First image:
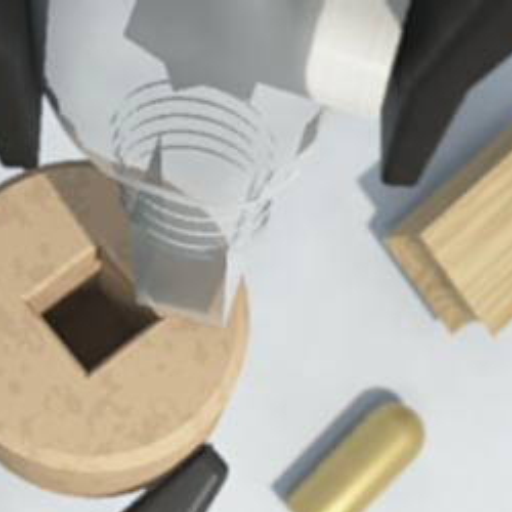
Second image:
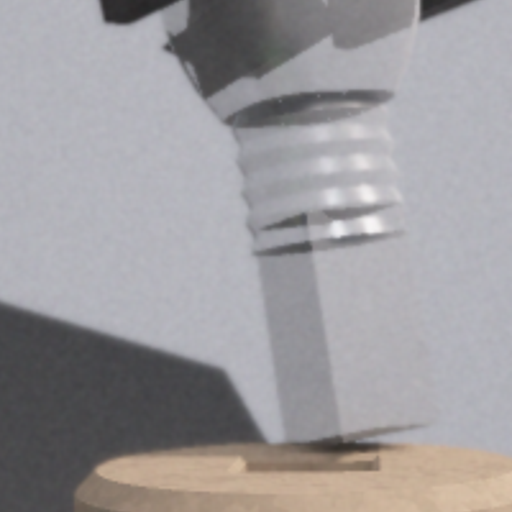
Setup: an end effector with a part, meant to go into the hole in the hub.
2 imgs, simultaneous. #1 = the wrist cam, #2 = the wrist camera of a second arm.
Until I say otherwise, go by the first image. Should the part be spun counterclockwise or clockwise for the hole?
Clockwise

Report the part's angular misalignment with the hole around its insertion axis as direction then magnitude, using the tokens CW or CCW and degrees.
CCW 33

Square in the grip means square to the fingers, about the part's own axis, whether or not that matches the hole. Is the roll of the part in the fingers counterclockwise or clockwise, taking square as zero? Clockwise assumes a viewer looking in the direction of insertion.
Clockwise

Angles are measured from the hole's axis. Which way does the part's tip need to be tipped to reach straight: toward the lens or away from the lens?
Away from the lens, by 7°.

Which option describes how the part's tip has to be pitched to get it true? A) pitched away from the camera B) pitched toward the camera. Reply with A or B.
A

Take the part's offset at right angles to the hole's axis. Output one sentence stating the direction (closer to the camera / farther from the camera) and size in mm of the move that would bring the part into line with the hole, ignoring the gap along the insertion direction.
Move it 5.6 mm closer to the camera.

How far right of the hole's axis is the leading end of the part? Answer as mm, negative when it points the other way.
13.1
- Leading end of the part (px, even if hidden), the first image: (193, 277)
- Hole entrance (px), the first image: (93, 307)
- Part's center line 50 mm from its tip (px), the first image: (194, 61)
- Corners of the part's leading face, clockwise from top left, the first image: (166, 227), (247, 253), (221, 328), (139, 303)
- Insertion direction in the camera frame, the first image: [-0.13, 0.07, 0.99]
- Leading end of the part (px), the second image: (362, 434)
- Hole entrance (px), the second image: (306, 462)
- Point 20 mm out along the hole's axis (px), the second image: (302, 256)
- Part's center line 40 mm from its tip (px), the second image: (303, 79)
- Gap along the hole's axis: 1.3 mm
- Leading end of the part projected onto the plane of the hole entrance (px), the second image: (362, 447)
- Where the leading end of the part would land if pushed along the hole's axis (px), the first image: (192, 280)

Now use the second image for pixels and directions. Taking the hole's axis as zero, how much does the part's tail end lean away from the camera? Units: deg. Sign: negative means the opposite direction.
2
